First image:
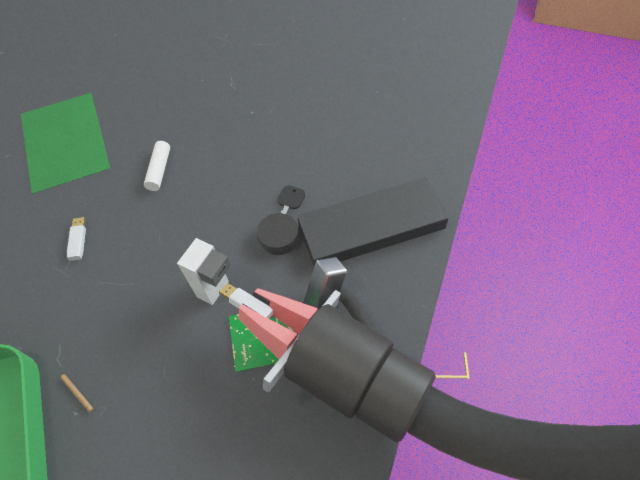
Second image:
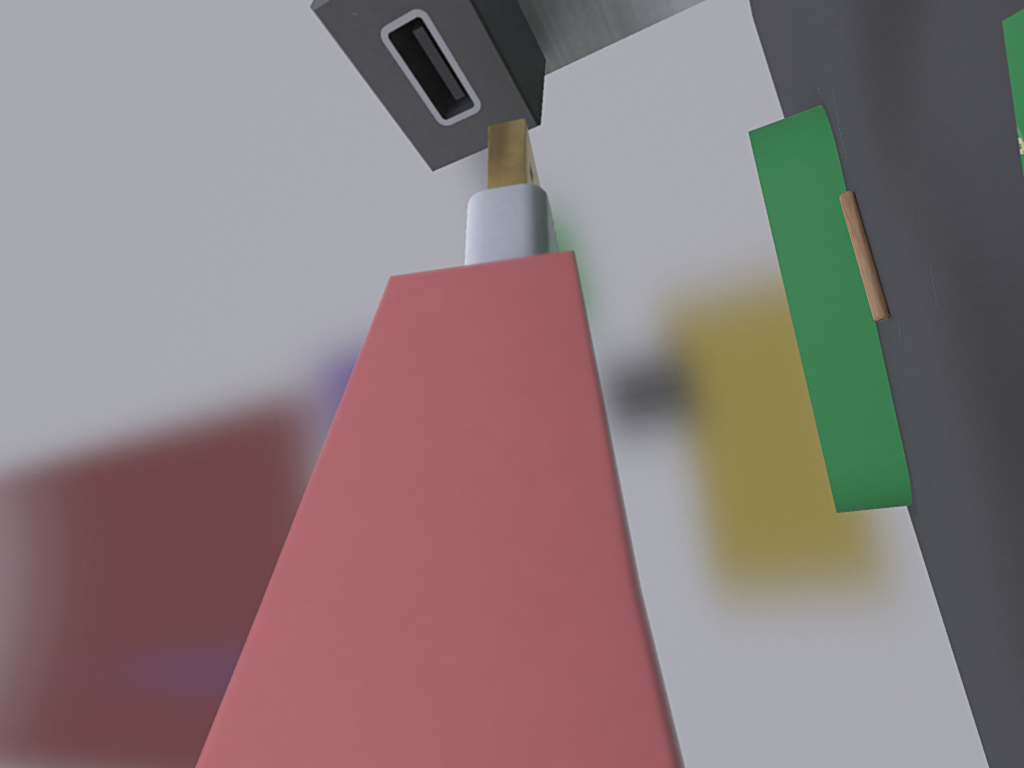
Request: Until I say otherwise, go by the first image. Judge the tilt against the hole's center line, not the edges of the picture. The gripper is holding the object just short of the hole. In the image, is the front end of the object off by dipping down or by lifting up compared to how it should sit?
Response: up

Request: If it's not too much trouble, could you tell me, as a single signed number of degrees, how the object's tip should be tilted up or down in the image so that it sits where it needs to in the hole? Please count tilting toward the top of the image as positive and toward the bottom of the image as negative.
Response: -5°

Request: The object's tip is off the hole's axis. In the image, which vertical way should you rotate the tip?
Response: Down

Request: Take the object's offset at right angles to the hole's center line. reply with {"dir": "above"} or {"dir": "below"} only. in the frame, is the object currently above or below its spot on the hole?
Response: {"dir": "below"}

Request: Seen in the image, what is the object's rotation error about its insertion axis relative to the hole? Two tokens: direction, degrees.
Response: clockwise 16

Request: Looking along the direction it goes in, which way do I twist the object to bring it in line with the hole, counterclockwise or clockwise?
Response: Twist it 16° counterclockwise.

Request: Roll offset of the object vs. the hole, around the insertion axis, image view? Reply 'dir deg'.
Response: cw 16
